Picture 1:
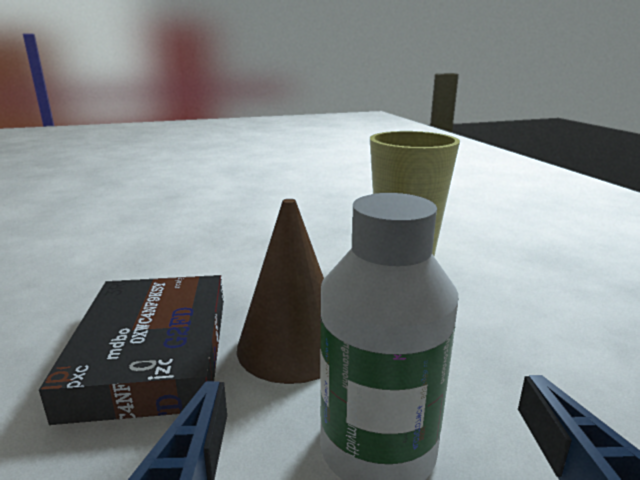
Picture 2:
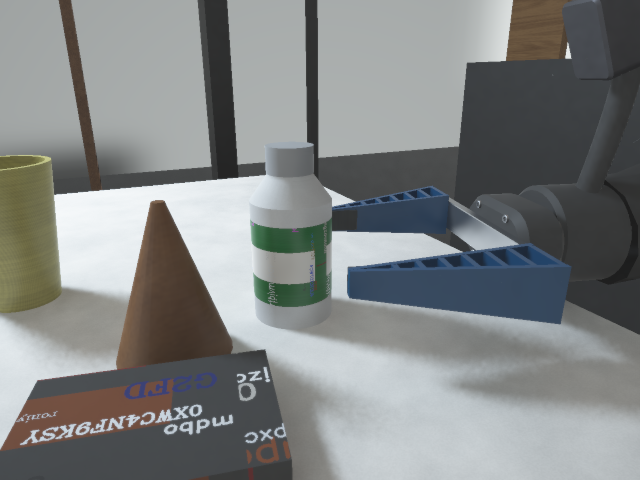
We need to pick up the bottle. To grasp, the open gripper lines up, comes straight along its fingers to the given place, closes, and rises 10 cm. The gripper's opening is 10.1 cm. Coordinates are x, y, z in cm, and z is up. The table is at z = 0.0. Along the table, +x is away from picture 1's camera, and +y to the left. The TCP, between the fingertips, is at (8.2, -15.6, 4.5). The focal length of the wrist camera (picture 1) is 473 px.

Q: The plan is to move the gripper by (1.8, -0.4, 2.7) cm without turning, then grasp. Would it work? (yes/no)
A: yes

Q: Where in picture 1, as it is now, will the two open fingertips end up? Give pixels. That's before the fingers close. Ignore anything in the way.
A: (241, 301) and (525, 296)

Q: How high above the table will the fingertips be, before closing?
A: 7.3 cm
